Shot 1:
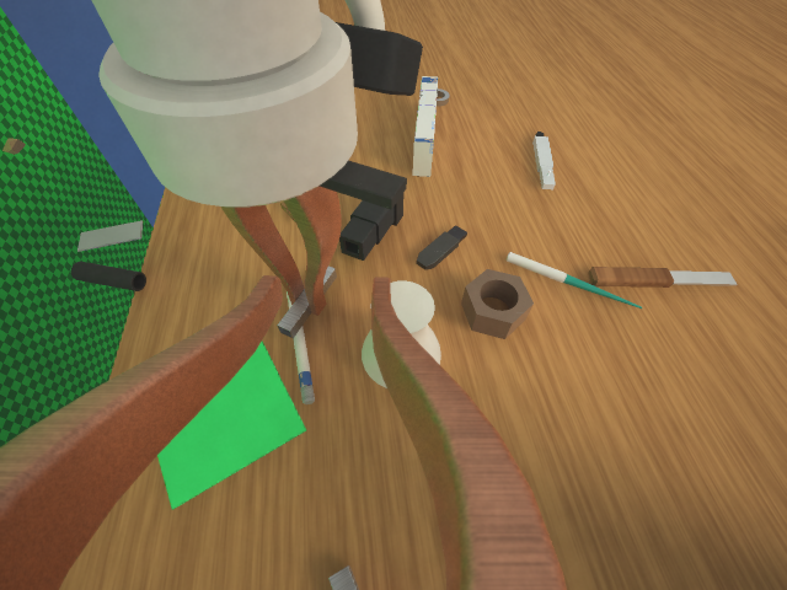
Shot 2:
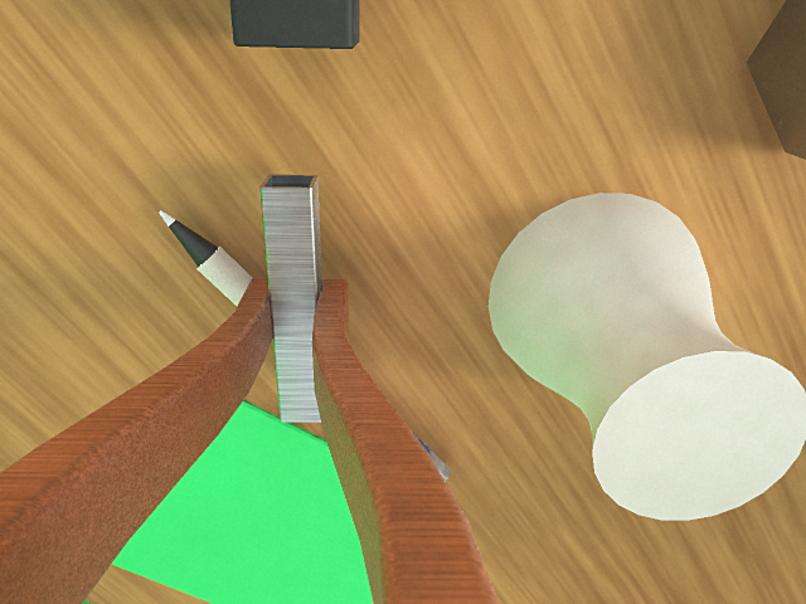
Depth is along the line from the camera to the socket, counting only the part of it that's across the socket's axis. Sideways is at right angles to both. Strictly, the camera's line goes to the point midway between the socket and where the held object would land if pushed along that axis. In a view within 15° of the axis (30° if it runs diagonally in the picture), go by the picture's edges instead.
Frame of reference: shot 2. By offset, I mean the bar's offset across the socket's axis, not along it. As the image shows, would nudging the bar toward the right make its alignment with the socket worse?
No
